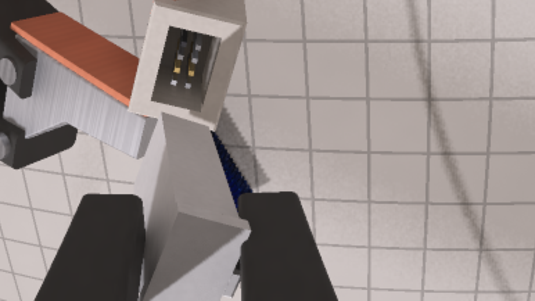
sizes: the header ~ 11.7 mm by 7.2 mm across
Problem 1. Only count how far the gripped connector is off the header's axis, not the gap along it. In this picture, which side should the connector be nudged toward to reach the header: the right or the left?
It should be nudged toward the right.
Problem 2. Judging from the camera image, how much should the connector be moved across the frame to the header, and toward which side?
0.9 mm toward the right
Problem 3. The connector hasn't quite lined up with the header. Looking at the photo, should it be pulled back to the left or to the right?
It should be pulled back to the right.
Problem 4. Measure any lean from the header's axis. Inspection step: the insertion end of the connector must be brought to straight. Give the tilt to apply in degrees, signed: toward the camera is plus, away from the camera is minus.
10°
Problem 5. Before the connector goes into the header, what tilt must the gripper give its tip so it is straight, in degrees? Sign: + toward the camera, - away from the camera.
+10°
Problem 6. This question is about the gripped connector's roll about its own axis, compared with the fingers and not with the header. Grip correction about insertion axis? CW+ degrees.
-22°
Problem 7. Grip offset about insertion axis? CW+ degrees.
+22°
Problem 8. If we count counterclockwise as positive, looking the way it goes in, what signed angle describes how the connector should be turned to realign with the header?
7°
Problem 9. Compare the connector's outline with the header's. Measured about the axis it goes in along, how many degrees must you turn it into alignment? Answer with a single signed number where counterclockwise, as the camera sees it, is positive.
+7 degrees
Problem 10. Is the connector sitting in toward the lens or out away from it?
out
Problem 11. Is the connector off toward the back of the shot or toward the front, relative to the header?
Toward the back
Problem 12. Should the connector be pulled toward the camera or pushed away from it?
pulled
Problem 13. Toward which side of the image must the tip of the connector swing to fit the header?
Right
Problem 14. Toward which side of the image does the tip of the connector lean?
Left
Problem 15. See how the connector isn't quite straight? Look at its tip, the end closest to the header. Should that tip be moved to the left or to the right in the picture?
Right
